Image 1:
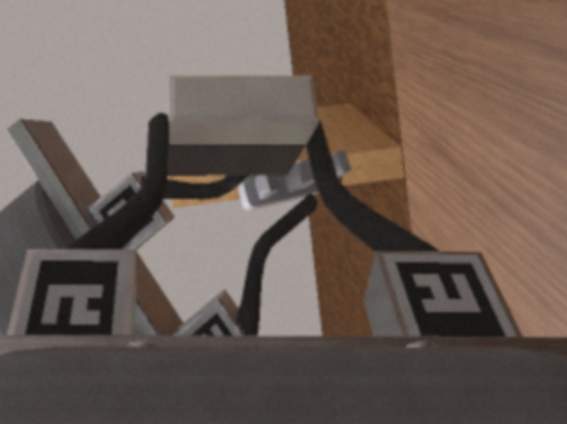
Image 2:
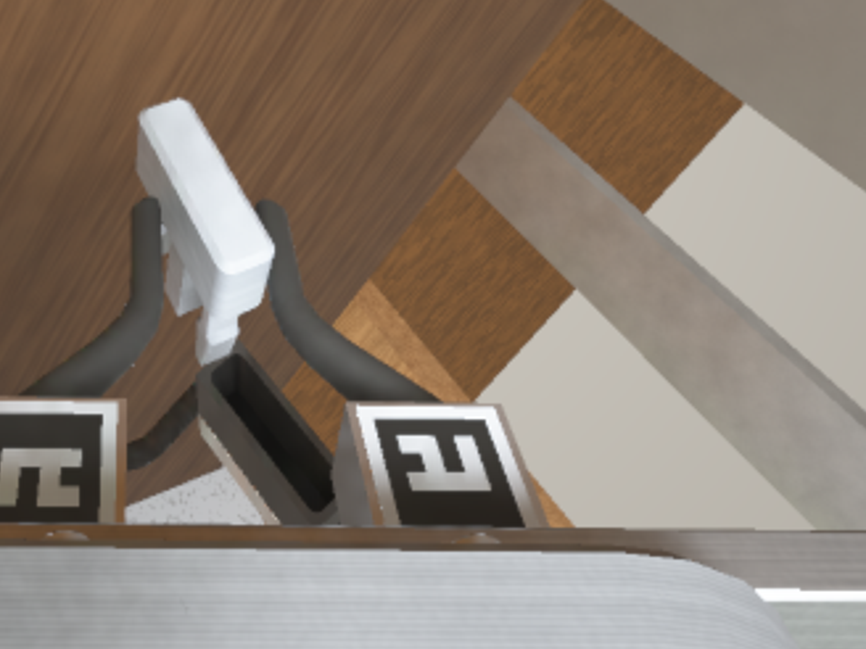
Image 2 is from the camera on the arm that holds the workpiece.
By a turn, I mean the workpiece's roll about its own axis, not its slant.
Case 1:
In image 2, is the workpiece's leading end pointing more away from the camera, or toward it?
Away

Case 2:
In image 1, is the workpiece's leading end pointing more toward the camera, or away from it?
Toward

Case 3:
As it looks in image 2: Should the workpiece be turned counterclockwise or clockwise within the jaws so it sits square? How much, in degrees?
Clockwise, 24 degrees
